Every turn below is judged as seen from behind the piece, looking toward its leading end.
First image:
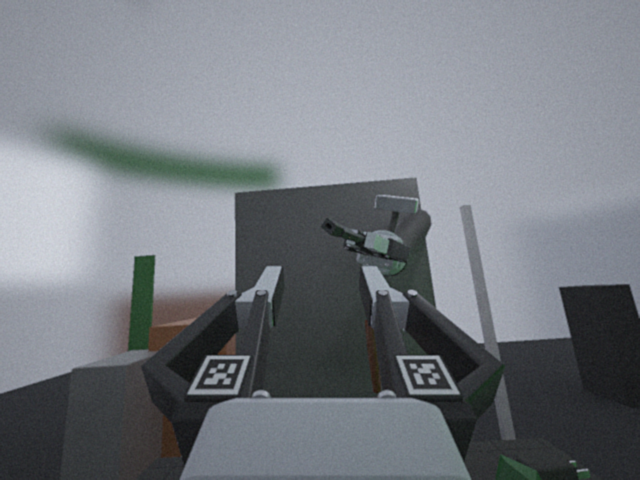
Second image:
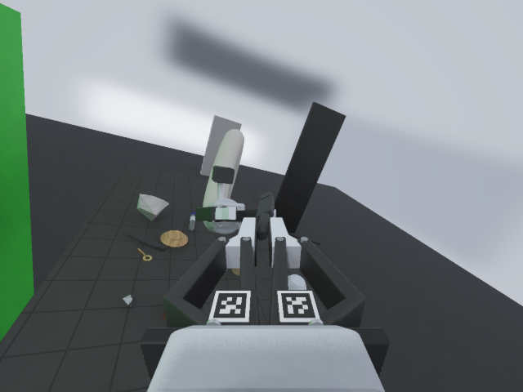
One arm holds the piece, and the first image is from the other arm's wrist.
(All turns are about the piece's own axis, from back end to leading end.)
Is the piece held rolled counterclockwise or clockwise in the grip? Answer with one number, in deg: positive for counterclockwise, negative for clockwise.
28
